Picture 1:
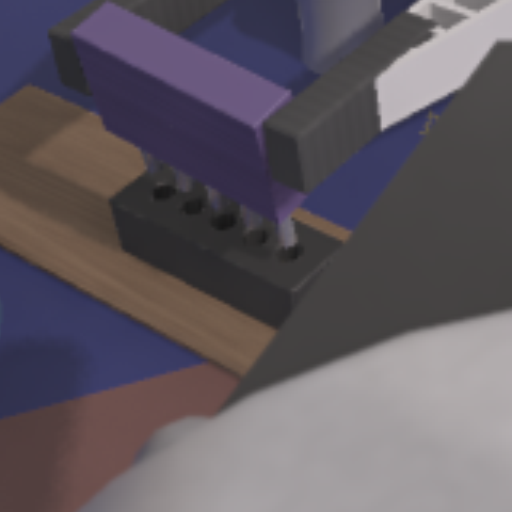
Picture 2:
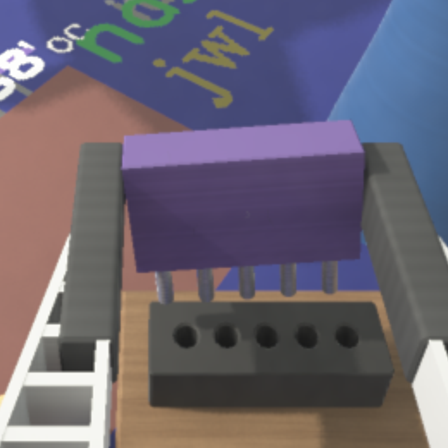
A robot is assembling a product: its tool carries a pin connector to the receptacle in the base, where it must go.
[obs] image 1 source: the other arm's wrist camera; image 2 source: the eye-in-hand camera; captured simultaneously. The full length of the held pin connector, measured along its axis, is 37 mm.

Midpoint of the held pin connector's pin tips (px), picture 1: (219, 202)
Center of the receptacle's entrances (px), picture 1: (224, 220)
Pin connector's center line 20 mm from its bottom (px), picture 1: (197, 129)
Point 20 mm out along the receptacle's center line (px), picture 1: (206, 136)
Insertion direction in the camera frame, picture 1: [0.06, 0.82, 0.57]
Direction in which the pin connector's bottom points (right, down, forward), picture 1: [0.07, 0.71, 0.70]
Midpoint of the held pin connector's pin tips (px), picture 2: (247, 292)
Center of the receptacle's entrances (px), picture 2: (266, 335)
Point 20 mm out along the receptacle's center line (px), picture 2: (276, 275)
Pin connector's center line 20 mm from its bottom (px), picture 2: (243, 215)
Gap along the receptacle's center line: 0.009 m
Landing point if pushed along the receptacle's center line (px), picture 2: (244, 318)
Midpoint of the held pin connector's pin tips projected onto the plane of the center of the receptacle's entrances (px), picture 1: (227, 239)

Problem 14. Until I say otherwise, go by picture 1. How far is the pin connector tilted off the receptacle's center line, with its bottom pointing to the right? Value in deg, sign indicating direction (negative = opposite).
+3

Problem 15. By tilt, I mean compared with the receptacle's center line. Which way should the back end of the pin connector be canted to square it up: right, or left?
It should be canted right.

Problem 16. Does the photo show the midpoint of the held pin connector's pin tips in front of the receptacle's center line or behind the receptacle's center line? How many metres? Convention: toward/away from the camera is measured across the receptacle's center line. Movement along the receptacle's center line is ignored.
0.006 m in front

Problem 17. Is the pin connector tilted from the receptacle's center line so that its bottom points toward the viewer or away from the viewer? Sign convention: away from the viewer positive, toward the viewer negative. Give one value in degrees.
+10

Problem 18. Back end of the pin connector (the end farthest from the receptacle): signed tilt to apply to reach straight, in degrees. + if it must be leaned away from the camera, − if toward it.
10°

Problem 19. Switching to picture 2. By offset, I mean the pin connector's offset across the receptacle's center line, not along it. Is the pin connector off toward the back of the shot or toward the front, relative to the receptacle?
Toward the back

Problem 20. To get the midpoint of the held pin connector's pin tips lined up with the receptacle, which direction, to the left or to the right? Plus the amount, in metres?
0.005 m right
